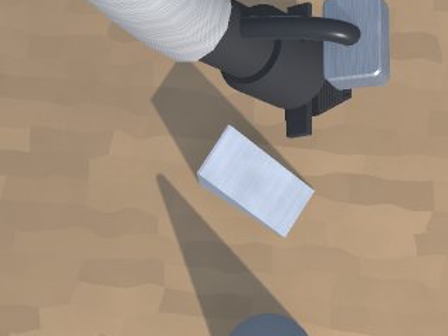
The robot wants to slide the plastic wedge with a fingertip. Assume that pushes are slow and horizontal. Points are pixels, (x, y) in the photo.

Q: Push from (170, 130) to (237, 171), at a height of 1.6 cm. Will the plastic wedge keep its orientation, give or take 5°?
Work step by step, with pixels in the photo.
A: In the photo, it goes mostly right.
The center of mass is at (244, 176).
The push's line passes through the center of mass.
Pushing right, through the center of mass, slides it with almost no turn.
Answer: Yes
